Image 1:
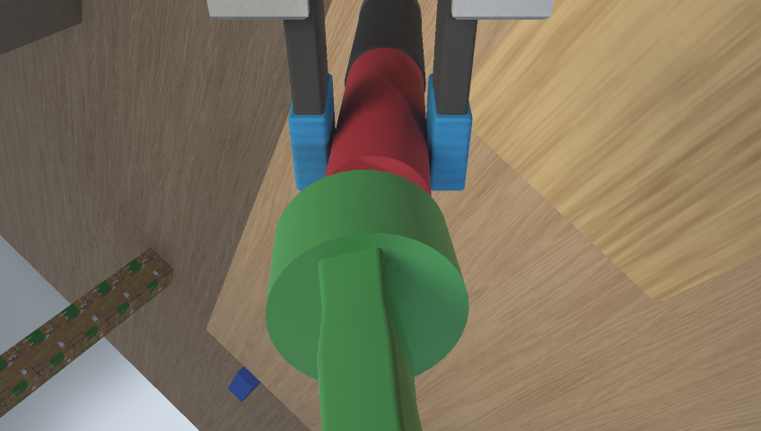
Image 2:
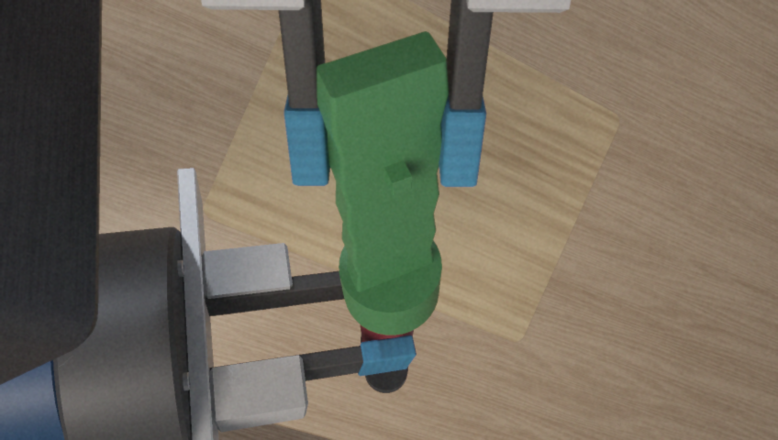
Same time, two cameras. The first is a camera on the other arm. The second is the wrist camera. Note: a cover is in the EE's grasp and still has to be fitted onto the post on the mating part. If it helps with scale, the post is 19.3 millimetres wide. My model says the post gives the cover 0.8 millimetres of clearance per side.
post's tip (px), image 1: (375, 205)
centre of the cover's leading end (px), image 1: (361, 245)
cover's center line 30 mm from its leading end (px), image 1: (375, 393)
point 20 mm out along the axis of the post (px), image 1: (370, 278)
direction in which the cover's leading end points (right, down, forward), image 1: [-0.08, -0.53, 0.84]
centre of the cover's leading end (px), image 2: (391, 290)
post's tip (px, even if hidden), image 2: (388, 296)
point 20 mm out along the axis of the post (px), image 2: (388, 274)
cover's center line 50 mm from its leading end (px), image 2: (387, 196)
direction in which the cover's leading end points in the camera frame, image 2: [0.02, 0.51, 0.86]
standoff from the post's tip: 11.0 mm
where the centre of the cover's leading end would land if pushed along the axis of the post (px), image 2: (390, 301)
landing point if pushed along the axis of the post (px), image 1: (365, 208)
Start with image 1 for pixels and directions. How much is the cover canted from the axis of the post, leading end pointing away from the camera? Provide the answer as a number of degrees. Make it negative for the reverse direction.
1
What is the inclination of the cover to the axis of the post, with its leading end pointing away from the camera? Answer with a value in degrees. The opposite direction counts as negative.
1
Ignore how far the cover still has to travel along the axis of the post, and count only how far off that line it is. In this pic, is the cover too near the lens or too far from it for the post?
Too far
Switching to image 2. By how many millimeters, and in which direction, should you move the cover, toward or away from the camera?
1.6 mm away from the camera
